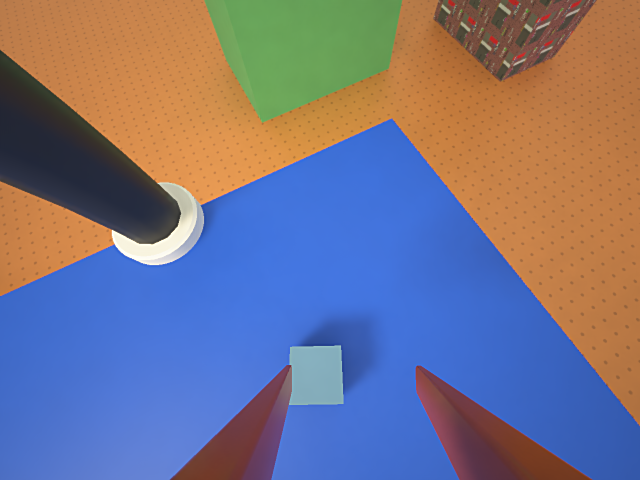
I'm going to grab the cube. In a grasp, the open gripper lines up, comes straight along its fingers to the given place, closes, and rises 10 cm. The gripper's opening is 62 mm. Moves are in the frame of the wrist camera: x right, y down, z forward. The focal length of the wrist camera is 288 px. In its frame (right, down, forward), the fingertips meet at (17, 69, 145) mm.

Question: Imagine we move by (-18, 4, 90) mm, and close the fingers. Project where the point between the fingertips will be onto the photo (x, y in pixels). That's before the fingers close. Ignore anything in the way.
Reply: (318, 330)

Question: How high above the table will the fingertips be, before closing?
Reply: 38 mm

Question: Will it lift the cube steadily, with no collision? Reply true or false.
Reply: false

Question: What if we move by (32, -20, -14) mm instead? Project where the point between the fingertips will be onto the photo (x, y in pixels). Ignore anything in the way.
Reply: (427, 347)

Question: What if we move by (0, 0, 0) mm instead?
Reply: (352, 377)

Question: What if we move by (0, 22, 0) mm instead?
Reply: (353, 421)
